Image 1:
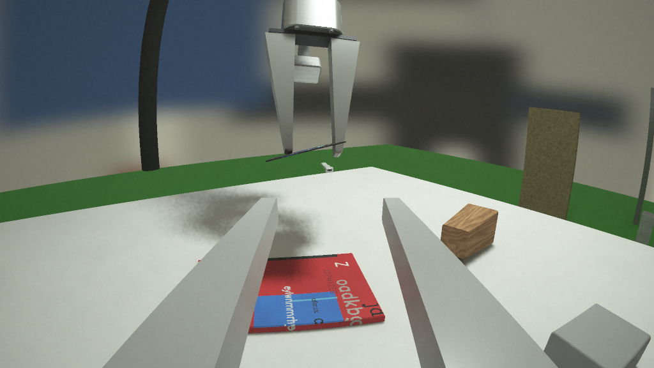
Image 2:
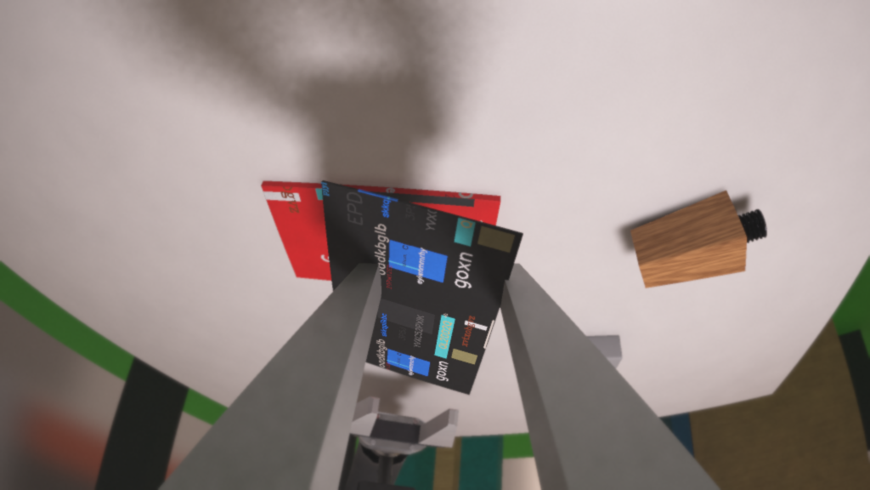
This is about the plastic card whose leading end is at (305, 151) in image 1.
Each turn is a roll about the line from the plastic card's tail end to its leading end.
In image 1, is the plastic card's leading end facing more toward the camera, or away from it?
toward
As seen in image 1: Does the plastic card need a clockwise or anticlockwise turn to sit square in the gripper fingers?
clockwise
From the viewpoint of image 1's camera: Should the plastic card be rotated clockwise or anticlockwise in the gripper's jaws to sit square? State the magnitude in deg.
clockwise, 16 degrees
